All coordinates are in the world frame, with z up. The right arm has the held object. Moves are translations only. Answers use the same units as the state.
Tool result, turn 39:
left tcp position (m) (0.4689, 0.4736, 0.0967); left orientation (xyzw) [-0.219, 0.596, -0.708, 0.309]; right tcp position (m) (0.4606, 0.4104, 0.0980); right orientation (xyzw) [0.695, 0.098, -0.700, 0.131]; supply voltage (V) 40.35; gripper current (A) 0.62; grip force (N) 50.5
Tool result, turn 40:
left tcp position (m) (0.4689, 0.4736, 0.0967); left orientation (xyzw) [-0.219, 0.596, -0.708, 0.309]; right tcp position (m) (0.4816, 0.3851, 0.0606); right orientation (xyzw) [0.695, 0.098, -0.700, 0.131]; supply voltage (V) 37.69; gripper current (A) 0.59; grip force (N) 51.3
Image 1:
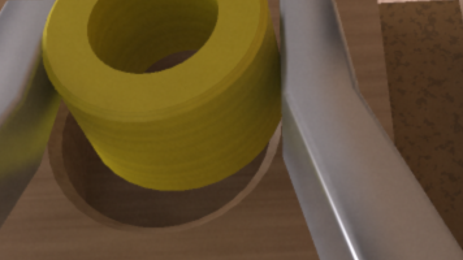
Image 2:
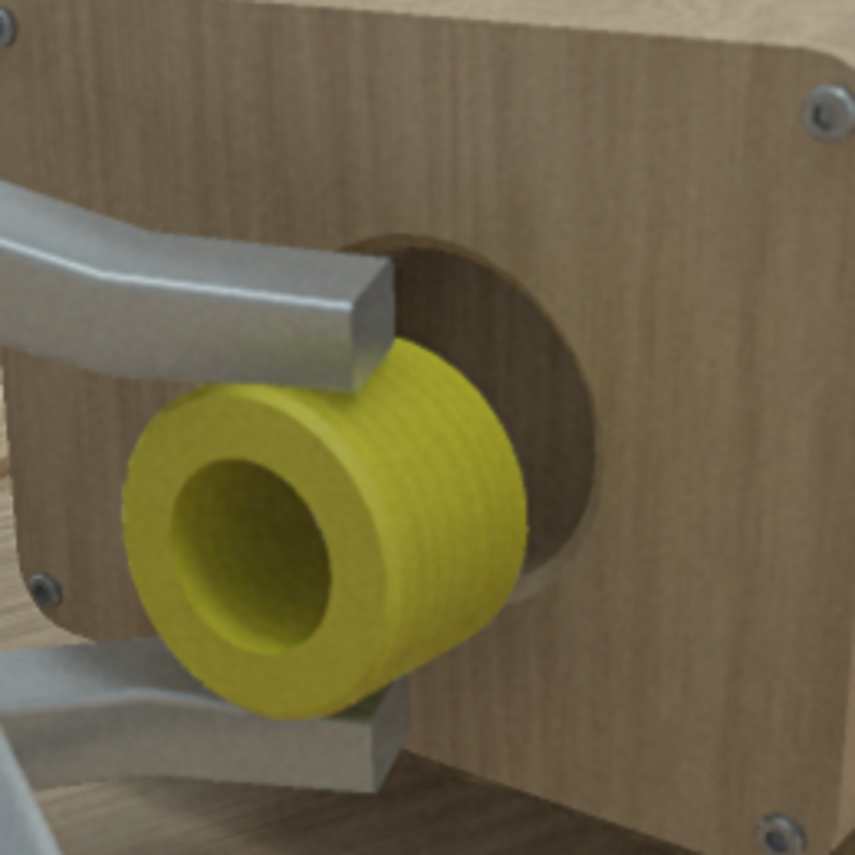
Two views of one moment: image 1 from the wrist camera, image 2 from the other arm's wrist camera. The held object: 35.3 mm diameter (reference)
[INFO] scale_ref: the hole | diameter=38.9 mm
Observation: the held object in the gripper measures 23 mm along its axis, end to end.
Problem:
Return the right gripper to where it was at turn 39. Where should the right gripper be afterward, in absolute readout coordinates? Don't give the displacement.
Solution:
(0.4606, 0.4104, 0.0980)
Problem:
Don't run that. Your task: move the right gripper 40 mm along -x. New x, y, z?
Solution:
(0.4416, 0.3851, 0.0606)
